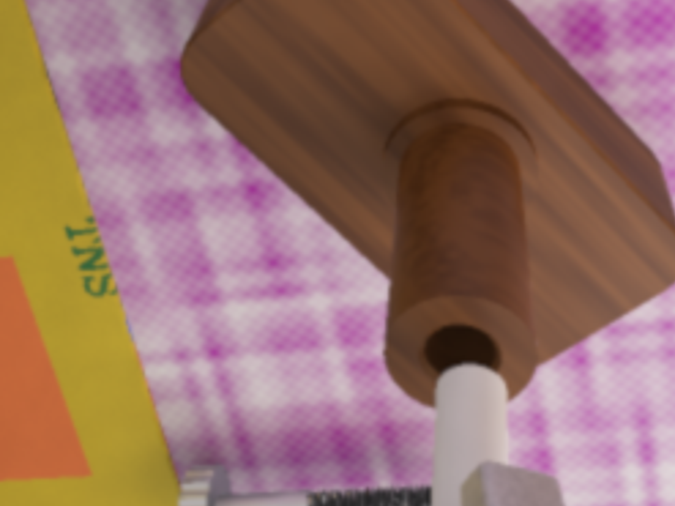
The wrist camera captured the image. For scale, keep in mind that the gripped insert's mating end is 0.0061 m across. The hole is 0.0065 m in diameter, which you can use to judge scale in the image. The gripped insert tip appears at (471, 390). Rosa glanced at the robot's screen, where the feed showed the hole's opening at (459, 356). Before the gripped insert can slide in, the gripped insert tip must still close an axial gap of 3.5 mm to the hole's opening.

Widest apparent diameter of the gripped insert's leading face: 70 px
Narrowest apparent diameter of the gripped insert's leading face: 49 px
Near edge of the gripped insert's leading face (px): (471, 365)
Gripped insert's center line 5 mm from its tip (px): (470, 440)
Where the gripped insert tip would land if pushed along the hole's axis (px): (470, 360)

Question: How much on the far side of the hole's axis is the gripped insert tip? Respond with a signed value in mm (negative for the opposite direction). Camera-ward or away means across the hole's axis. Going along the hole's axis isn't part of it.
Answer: 0.4
